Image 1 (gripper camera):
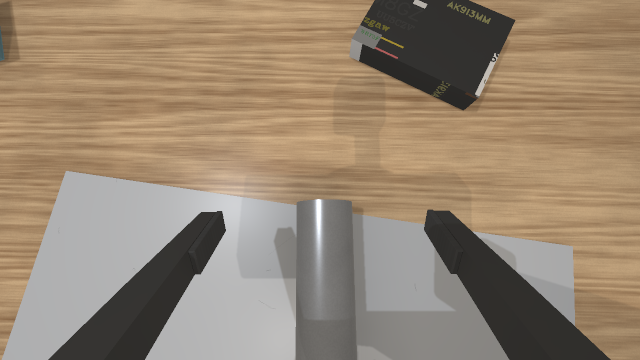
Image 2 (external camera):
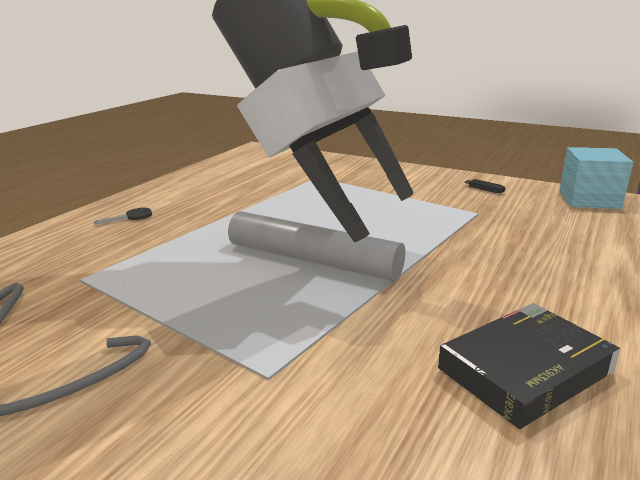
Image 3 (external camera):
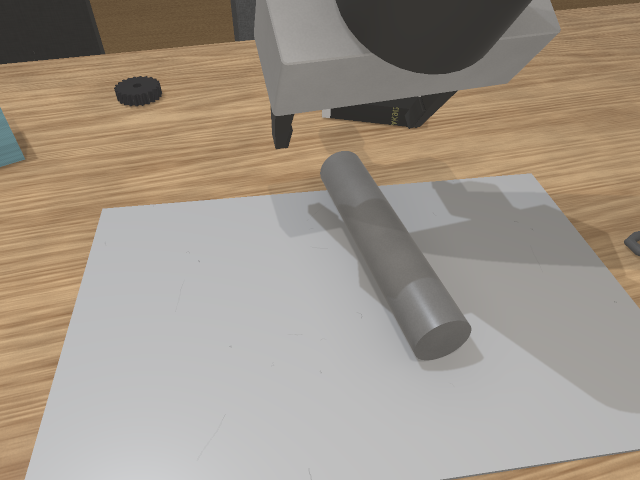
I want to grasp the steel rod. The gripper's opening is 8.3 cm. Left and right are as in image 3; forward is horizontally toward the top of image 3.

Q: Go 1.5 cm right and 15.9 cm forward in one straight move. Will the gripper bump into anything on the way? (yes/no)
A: no
